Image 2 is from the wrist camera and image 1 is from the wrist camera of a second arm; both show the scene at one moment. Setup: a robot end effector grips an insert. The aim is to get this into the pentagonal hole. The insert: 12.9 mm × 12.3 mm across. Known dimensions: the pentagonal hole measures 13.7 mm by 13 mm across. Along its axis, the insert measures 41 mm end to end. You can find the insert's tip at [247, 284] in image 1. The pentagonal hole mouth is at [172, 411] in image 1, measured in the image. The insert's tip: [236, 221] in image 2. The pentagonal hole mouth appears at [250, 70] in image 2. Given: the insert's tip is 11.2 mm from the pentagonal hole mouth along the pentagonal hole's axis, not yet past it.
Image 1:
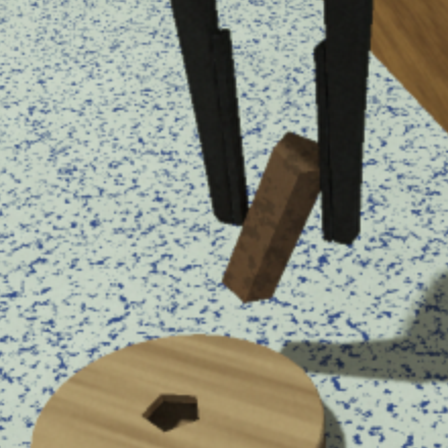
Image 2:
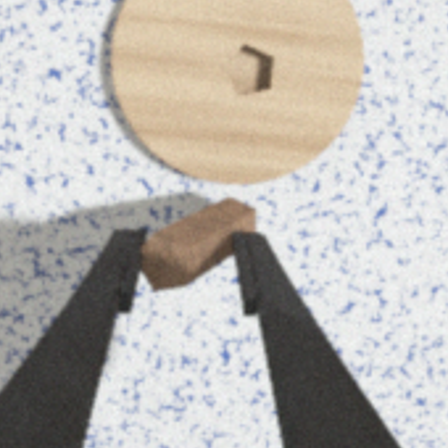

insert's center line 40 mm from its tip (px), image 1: [302, 154]
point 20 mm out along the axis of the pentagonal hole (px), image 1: [158, 340]
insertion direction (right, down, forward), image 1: [0.04, 0.71, 0.70]
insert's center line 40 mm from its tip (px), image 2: [163, 263]
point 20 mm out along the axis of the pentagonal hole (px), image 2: [256, 76]
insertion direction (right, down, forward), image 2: [0.05, -0.21, 0.98]
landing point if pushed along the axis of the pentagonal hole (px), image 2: [234, 210]
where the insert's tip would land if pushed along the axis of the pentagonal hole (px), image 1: [251, 321]
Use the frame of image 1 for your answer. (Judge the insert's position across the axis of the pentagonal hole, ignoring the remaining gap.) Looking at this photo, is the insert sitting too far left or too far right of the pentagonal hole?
It's sitting too far right.
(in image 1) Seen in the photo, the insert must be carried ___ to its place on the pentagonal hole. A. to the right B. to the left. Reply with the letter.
B
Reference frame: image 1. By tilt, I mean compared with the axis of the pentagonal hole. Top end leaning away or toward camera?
toward
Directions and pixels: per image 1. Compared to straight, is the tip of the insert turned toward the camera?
No
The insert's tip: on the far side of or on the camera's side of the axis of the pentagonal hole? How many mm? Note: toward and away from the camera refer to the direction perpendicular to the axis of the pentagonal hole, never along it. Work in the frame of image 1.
far side, 30.0 mm
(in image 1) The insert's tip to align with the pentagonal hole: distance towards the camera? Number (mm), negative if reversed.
30.0
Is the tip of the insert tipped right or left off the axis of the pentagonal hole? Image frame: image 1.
left
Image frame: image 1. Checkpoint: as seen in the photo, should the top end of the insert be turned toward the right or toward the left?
left
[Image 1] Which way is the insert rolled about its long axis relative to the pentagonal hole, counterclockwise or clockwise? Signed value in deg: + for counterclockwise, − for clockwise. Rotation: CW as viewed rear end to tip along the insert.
5
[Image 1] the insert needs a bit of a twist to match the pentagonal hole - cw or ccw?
cw
